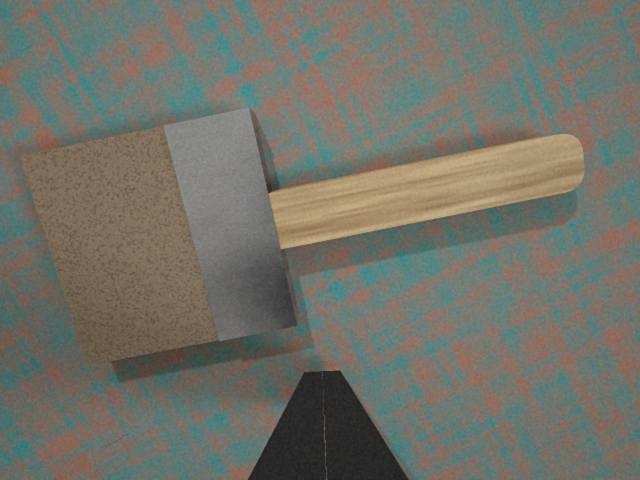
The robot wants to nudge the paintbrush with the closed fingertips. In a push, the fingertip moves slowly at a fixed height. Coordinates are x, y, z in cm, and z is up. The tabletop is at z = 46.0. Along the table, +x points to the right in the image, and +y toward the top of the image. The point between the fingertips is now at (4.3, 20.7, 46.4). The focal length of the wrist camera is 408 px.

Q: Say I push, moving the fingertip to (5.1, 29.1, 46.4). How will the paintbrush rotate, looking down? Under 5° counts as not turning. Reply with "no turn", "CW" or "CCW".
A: CCW
